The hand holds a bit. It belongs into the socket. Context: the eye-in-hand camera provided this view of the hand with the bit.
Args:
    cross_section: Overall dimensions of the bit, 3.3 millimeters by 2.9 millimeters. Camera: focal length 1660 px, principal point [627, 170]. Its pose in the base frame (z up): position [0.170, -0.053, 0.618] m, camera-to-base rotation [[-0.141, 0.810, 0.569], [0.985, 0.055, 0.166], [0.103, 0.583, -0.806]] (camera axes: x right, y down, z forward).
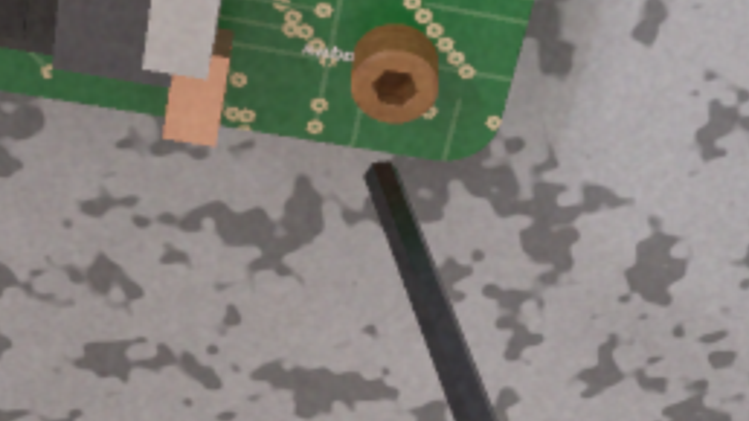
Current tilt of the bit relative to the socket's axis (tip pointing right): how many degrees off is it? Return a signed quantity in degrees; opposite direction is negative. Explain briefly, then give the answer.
Tip at [380, 172]
30 mm back along its center line: [469, 402]
If it were straight, that would be at [373, 396]
The difference has a component of 96.1 px right
At about 12.77 px/mm, that's 96.1 / 12.77 = 7.5 mm
Its rear end leans asin(7.5 / 30) = 14° that way, so its tip points left
Answer: -14

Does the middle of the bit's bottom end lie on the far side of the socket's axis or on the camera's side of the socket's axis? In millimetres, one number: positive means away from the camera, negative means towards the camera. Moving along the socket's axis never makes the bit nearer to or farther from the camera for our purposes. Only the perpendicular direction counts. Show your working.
Tip at [380, 172], socket at [394, 89]
Gap along the axis ≈ 3.4 mm
Pushed straight in, it lands at [380, 151]
Its miss has a component of 62.0 px away from the camera
Scale that way ≈ 8.91 px/mm
Offset = 62.0 / 8.91 = 7.0 mm
Answer: 7.0

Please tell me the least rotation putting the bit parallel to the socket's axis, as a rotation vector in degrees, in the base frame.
[15, -2, 0]

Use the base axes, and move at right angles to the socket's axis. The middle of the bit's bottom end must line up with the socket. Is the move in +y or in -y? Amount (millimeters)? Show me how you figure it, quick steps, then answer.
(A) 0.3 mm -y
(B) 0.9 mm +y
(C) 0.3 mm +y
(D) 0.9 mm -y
Move right ≈ 1.2 mm, along [-0.04, 1.00, 0.00]
Move away from the camera ≈ -7.0 mm, along [1.00, 0.04, 0.00]
y: 1.2 × 1.0 + -7.0 × 0.04 = 0.9 mm
Answer: B

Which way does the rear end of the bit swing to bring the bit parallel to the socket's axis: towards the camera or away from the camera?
Towards

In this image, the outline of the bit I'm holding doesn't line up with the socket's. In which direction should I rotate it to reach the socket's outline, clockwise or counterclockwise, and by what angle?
Clockwise, 11°.

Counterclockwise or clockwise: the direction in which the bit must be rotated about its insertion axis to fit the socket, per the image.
clockwise

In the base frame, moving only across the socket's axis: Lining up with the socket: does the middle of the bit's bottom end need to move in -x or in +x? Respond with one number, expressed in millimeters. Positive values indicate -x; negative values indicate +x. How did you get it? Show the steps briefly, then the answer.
Move right ≈ 1.2 mm, along [-0.04, 1.00, 0.00]
Move away from the camera ≈ -7.0 mm, along [1.00, 0.04, 0.00]
x: 1.2 × -0.04 + -7.0 × 1.0 = -7.0 mm
Answer: 7.0

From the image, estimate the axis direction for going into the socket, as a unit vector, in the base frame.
[0.00, 0.00, -1.00]

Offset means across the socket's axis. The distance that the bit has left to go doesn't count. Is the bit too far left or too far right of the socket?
left

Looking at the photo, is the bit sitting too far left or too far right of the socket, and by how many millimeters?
Too far left, 1.2 mm
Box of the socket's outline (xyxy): [373, 71, 416, 107]
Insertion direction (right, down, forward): [-0.10, -0.58, 0.81]
